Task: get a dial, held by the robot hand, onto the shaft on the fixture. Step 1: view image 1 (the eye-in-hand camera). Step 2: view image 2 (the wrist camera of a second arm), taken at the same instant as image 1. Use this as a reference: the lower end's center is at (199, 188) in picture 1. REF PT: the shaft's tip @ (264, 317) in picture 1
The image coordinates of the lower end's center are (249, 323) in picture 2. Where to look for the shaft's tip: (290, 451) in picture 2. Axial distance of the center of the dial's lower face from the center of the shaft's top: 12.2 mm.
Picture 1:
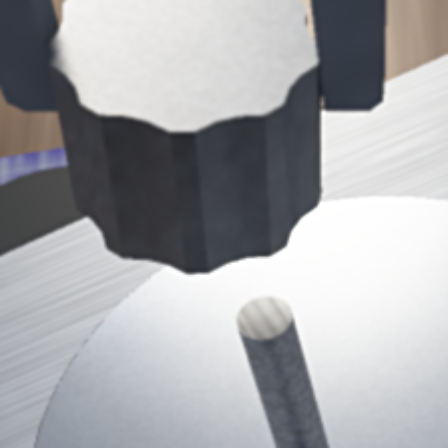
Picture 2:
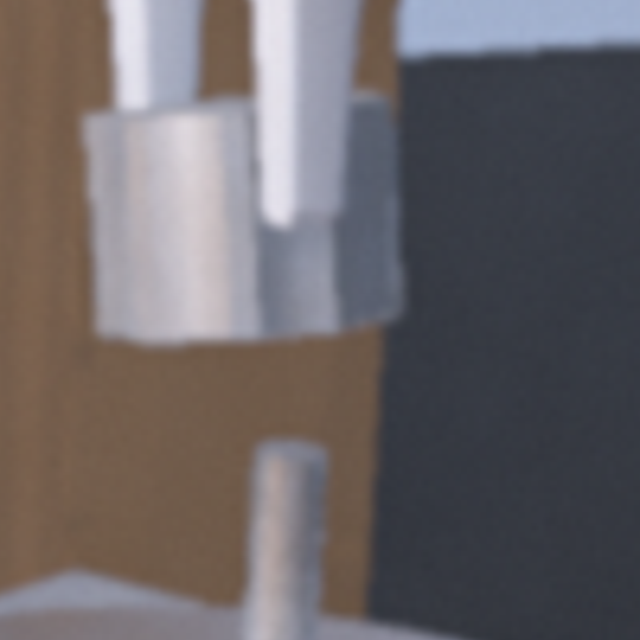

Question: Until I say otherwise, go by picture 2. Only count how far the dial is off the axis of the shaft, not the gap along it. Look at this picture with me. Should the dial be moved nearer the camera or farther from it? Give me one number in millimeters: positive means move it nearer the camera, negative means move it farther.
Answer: -7 mm

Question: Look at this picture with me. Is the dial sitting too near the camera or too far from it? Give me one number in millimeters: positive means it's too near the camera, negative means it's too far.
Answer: +7 mm

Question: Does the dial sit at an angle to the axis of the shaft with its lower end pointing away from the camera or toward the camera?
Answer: Toward
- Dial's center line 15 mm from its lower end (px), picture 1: (187, 62)
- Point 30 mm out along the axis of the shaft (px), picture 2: (310, 89)
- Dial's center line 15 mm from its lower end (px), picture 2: (239, 135)
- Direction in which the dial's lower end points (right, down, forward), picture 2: [0.07, 0.98, 0.17]
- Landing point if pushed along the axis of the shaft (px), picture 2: (241, 470)
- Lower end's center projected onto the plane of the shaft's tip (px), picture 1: (226, 272)

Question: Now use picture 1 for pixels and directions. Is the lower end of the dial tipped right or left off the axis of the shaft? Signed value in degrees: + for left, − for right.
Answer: +9

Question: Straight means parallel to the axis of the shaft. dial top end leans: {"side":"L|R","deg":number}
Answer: {"side":"R","deg":9}

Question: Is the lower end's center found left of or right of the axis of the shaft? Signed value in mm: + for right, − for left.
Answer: -2

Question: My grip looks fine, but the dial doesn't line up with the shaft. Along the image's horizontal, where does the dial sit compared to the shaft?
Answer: To the left of it.
